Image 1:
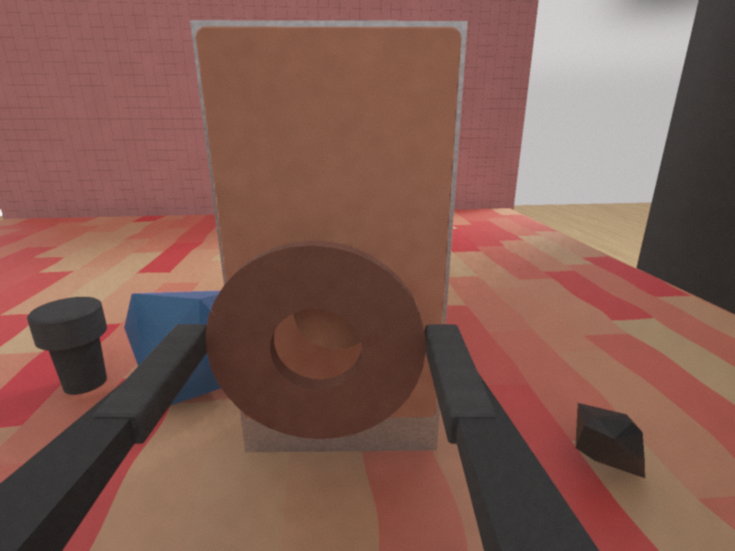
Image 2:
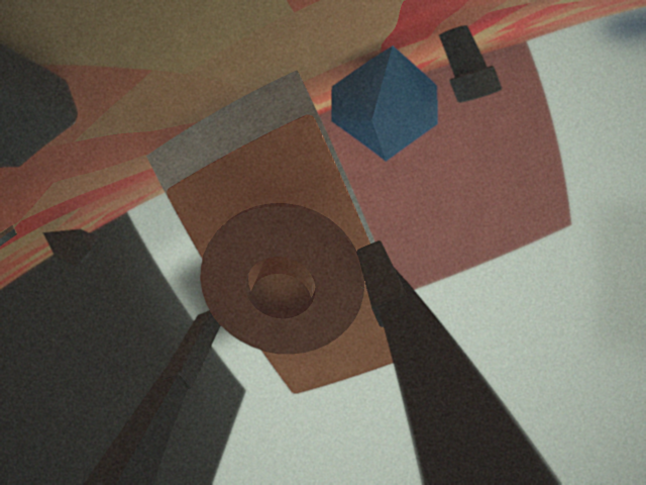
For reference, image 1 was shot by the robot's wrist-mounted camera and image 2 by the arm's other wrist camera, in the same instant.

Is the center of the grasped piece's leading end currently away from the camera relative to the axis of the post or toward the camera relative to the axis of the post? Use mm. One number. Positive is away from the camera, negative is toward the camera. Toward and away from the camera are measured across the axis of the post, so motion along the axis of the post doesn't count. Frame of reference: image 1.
9
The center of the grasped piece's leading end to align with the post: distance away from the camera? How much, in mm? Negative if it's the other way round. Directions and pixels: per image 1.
-9
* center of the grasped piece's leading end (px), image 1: [318, 341]
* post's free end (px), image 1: [335, 311]
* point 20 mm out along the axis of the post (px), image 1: [330, 349]
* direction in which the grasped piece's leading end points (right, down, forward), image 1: [0.00, -0.34, 0.94]
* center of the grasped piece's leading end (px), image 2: [281, 282]
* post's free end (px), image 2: [280, 301]
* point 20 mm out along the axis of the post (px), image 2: [272, 333]
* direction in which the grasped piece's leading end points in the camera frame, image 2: [0.00, -0.34, 0.94]
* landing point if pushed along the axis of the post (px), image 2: [282, 279]
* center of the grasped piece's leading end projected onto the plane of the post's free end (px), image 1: [318, 337]
